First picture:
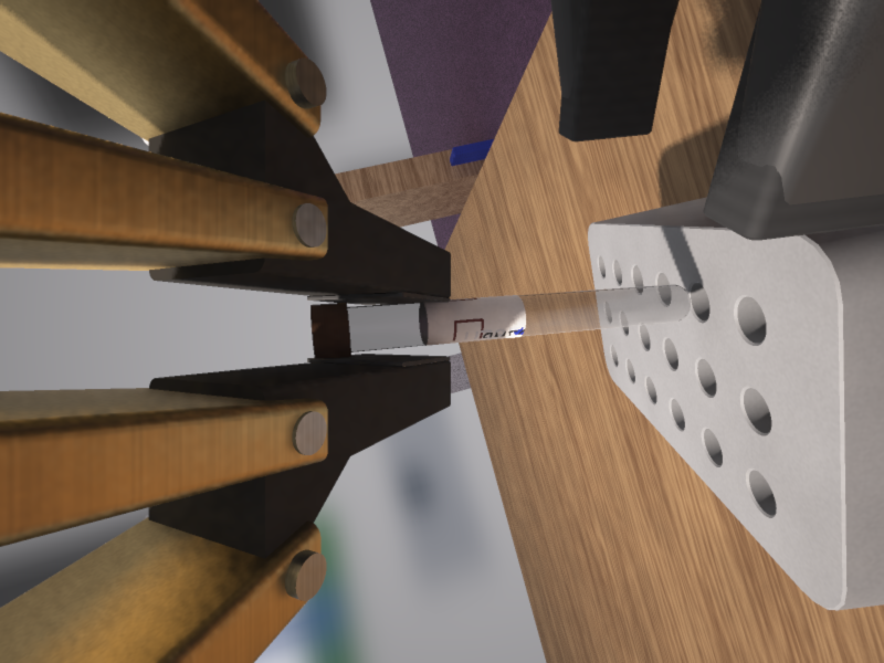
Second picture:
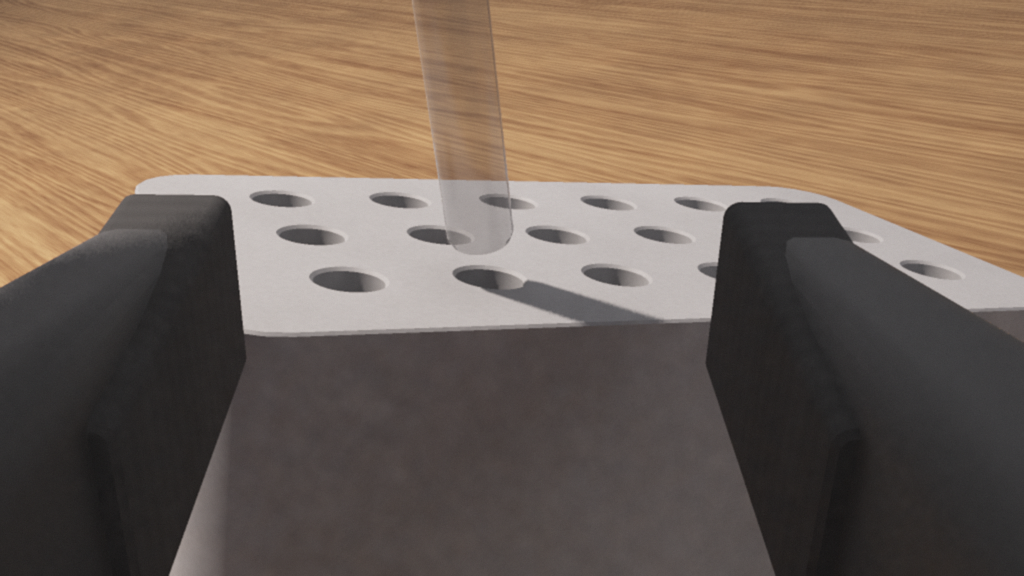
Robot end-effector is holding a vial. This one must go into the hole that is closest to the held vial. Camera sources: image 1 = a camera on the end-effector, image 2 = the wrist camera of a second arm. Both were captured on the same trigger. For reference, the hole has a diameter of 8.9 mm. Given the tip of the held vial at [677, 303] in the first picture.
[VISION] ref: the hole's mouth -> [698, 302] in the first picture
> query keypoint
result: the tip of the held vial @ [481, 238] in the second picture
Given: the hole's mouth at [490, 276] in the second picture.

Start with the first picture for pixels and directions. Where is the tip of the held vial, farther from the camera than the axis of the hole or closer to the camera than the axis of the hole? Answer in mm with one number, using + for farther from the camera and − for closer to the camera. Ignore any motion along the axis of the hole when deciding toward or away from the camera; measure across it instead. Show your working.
The first picture: leading end at [677, 303], hole at [698, 302]
The second picture: leading end at [481, 238], hole at [490, 276]
Let g be the gap along the axis, d the offset away from the first picture's camera, and s the offset downward in the first picture
s ≈ -0.7 mm
In the first picture it looks 4.0 mm out along the axis: 0.91 g + 0.41 d = 4.0
In the second picture it looks -1.7 mm across the axis (right is positive): 0.76 d - 0.65 s = -1.7
Solving: g = 5.7 mm, d = -2.8 mm
So: -2.8

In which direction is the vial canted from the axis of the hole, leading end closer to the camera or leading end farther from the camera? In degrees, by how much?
Farther, 20°

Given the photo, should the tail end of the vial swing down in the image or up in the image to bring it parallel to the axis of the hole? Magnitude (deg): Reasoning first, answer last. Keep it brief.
Leading end at [677, 303]
50 mm back along its center line: [462, 320]
If it were straight, that would be at [457, 347]
The difference has a component of 22.6 px up in the image
At about 4.65 px/mm, that's 22.6 / 4.65 = 4.9 mm
Its tail end leans asin(4.9 / 50) = 6° that way, so its leading end points down in the image
So: Down, 6°
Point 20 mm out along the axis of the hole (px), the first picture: [609, 319]
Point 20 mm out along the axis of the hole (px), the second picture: [508, 122]
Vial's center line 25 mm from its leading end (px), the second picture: [456, 51]
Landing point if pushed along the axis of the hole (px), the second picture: [476, 281]
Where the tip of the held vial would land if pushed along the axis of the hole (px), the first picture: [703, 297]
